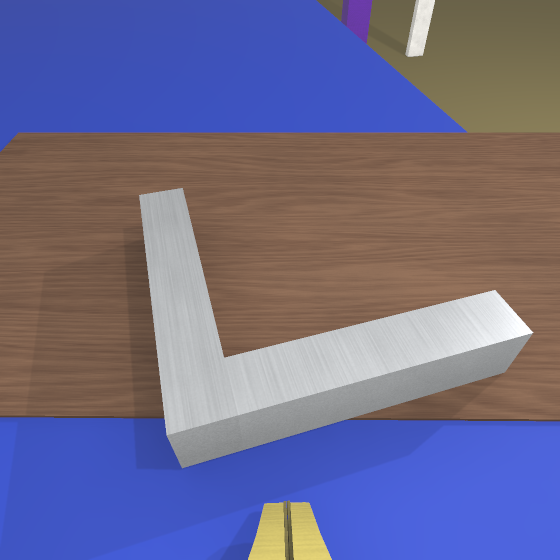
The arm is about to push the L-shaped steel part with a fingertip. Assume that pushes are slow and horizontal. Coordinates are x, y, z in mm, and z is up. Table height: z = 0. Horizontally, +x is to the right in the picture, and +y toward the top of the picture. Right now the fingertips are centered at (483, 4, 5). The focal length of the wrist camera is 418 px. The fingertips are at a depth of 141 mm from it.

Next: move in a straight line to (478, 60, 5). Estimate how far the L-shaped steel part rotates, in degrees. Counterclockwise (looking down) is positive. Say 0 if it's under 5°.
0

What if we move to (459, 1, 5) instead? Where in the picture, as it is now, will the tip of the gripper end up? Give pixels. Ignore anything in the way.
(215, 519)

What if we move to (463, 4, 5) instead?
(227, 511)
